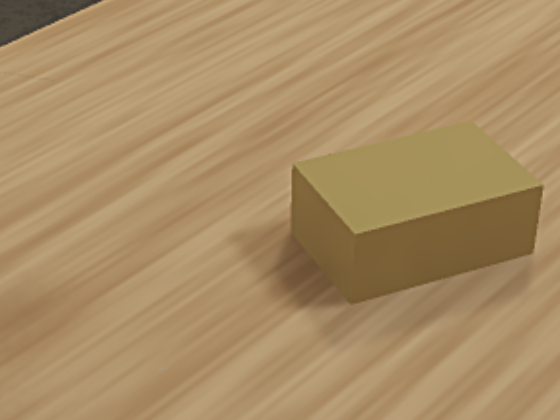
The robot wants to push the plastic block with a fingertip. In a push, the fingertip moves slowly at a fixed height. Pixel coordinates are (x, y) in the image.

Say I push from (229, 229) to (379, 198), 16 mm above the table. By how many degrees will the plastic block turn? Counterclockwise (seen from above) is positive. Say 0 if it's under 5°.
0
